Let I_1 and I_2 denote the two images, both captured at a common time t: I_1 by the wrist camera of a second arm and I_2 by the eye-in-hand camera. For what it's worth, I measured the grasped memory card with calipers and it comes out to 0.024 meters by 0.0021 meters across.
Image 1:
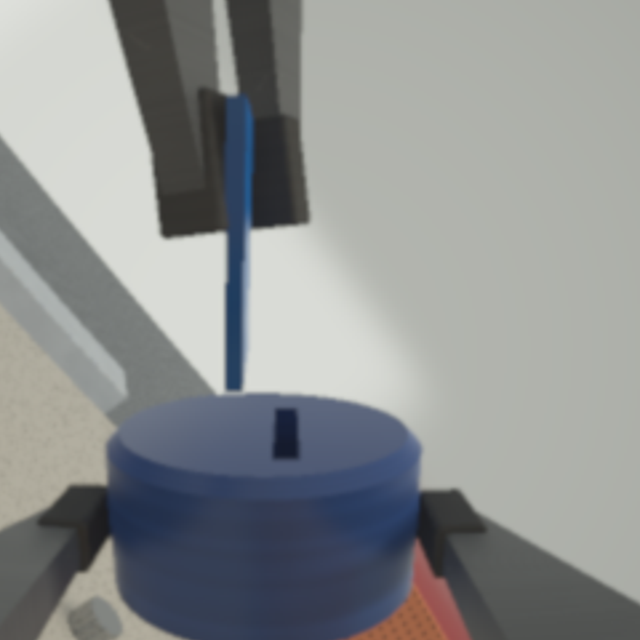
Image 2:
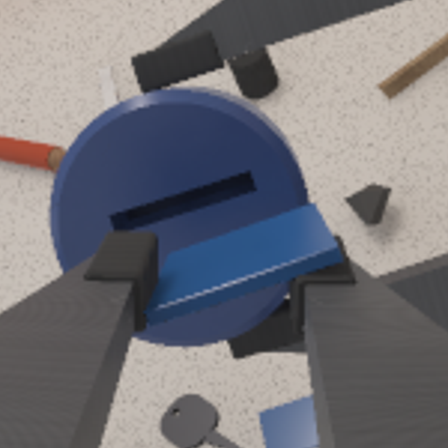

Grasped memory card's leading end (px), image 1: x=238, y=366
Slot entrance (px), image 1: x=286, y=430
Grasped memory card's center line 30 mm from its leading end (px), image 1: x=240, y=124
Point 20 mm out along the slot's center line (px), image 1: x=287, y=289
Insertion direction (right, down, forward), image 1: [-0.01, 0.98, 0.18]
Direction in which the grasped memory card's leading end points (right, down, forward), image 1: [-0.02, 0.98, 0.21]
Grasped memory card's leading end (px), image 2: x=243, y=234
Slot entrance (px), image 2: x=182, y=203
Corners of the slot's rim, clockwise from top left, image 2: x=108, y=215, x=250, y=170, x=257, y=190, x=115, y=234
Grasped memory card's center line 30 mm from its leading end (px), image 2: x=242, y=283
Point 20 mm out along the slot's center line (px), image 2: x=167, y=227
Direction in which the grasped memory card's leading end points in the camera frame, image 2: [-0.01, -0.02, 1.00]
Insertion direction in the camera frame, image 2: [0.02, -0.04, 1.00]
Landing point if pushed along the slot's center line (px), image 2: x=245, y=220
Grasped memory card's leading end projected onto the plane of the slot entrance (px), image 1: x=239, y=451

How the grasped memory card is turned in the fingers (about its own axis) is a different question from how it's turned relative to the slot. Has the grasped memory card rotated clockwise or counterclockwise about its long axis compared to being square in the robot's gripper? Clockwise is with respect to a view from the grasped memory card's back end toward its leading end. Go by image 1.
Counterclockwise

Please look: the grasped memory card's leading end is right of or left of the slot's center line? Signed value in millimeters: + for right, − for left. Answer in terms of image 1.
-6.3

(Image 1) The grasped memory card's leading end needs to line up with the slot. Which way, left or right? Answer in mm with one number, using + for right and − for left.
6.3

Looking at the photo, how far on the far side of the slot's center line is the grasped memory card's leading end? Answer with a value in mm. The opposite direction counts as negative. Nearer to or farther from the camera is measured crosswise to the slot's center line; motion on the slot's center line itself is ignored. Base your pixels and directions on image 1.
-9.1

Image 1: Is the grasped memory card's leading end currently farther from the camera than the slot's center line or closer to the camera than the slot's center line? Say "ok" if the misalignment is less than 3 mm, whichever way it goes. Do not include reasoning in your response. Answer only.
Closer

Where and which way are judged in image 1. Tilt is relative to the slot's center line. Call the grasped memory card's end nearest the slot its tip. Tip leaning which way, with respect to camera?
Away from the camera.

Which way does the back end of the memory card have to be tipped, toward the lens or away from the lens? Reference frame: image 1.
Away from the lens
